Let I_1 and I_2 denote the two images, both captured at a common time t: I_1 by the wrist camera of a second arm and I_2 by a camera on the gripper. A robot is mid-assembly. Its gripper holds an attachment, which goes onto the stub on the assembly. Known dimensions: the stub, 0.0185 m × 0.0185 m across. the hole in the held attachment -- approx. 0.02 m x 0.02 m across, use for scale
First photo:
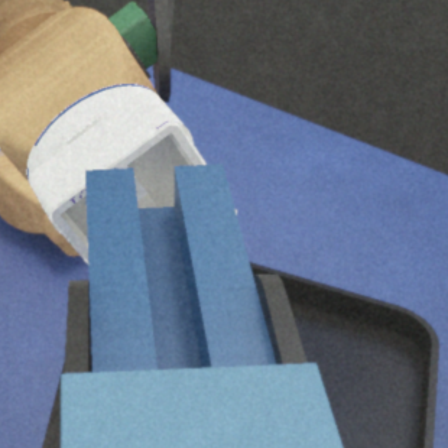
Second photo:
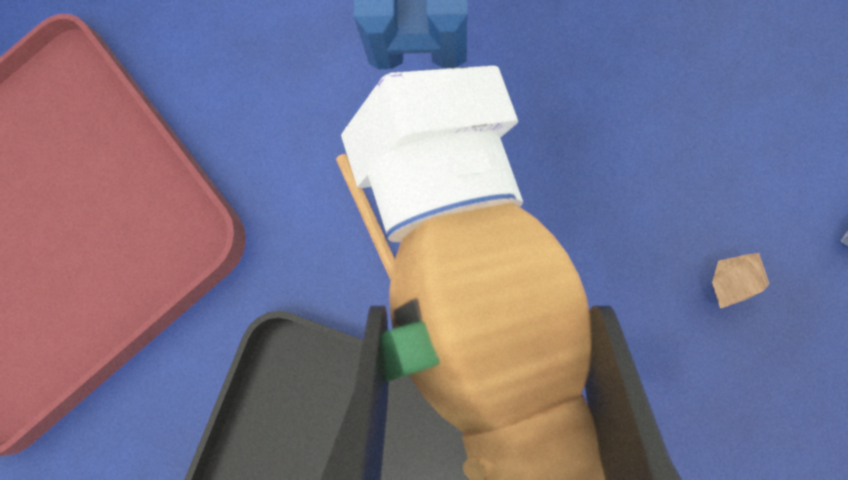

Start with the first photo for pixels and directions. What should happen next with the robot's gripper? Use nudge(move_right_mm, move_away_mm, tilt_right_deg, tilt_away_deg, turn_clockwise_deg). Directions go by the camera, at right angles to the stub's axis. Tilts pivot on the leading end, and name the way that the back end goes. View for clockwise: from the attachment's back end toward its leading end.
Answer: nudge(0.8, -4.9, 18, 3, -30)
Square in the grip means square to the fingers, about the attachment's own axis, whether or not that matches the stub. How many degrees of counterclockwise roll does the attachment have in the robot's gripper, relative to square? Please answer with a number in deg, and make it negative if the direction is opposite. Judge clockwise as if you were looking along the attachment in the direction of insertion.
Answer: -28
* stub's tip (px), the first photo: (152, 215)
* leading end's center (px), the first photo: (147, 215)
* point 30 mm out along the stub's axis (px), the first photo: (138, 115)
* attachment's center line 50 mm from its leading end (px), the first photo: (47, 76)
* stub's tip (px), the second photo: (414, 51)
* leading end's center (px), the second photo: (417, 101)
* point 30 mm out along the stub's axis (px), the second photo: (413, 219)
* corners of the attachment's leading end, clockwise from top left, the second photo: (384, 72), (501, 64), (442, 124), (338, 136)
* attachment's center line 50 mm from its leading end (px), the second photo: (508, 370)
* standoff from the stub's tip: 7.3 mm
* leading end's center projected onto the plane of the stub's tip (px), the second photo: (417, 63)
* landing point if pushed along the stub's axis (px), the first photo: (151, 244)
